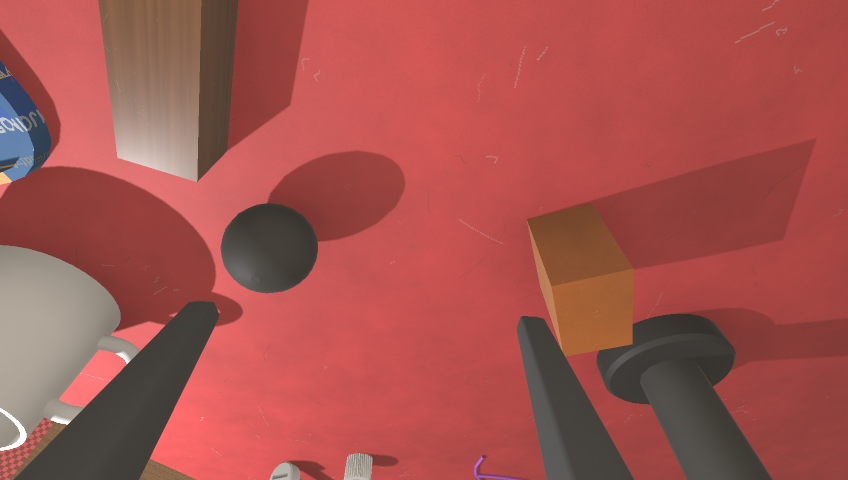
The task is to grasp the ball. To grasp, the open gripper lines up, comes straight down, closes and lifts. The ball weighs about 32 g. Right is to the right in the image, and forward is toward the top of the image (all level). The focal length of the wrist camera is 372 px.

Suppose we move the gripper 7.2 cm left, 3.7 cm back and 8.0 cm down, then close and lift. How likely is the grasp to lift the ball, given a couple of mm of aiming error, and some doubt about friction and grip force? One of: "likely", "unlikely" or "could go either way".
likely

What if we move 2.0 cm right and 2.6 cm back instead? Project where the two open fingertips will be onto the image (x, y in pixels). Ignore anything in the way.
(309, 365) and (567, 375)

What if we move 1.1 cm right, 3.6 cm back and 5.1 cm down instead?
(320, 276) and (507, 285)

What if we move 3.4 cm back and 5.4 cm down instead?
(296, 266) and (482, 276)
